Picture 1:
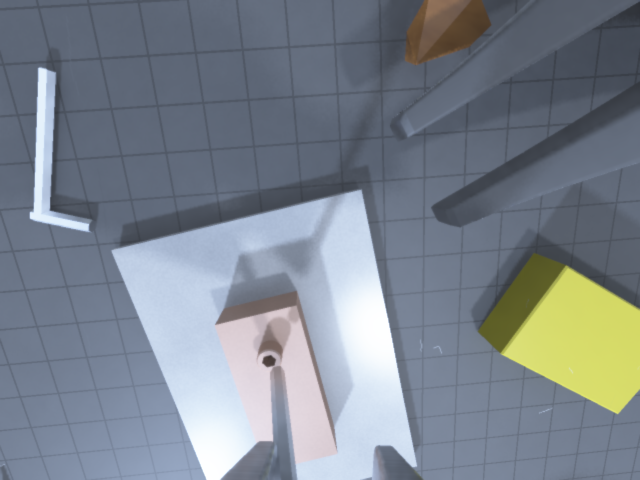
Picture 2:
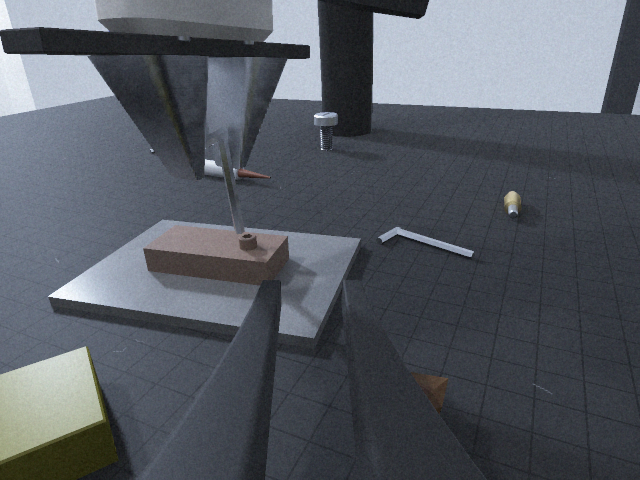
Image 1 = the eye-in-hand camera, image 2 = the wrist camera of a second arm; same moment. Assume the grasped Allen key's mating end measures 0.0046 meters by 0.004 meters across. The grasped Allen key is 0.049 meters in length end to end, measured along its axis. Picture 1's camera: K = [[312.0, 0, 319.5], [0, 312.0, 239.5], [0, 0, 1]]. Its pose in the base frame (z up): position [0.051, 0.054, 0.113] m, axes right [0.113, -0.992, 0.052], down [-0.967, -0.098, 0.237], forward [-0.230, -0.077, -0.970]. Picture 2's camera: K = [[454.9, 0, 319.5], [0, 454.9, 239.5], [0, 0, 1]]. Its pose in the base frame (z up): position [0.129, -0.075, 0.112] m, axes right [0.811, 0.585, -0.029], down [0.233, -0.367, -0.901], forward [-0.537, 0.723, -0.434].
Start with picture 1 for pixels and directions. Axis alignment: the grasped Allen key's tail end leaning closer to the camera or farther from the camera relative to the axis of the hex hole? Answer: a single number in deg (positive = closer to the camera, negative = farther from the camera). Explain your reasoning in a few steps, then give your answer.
If it were straight, the grasped Allen key would be seen about 37° from end-on
It's seen about 35° from end-on
Its tail end leans 37 - 35 = 2° closer to the camera, so its tip points farther from the camera
Final answer: 2

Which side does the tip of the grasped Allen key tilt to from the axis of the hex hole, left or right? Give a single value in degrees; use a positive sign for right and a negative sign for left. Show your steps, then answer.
Tip at [277, 371]
30 mm back along its center line: [283, 453]
If it were straight, that would be at [266, 457]
The difference has a component of 16.7 px right
At about 4.46 px/mm, that's 16.7 / 4.46 = 3.7 mm
Its tail end leans asin(3.7 / 30) = 7° that way, so its tip points left
Final answer: -7

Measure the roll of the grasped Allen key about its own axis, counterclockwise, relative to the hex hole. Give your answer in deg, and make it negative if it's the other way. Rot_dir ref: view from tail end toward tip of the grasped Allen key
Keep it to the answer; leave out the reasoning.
-14

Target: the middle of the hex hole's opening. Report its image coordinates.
[269, 361]

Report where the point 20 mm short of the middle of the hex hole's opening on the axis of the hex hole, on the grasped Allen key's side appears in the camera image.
[261, 408]

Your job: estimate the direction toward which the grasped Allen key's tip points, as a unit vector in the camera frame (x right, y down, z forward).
[-0.18, -0.21, 0.96]

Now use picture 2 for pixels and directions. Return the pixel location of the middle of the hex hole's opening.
[247, 236]

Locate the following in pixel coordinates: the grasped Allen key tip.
[240, 232]

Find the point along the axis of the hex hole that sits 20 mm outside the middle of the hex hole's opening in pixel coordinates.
[242, 195]

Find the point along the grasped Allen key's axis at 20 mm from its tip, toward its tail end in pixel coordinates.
[232, 193]

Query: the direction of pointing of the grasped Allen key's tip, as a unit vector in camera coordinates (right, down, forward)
[0.07, 0.84, 0.54]

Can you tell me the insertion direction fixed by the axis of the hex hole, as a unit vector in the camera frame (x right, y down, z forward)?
[0.03, 0.90, 0.43]

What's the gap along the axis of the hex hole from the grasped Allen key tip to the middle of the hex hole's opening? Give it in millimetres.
2.9 mm

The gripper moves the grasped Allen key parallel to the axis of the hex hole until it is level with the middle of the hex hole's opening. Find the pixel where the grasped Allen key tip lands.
[240, 237]

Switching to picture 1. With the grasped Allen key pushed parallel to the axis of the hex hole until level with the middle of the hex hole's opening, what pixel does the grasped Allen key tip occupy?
[277, 365]

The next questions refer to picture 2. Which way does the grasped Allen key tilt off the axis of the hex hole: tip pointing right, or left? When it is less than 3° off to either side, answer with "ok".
right

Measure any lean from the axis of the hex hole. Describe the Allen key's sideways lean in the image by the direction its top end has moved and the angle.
Left, 4°
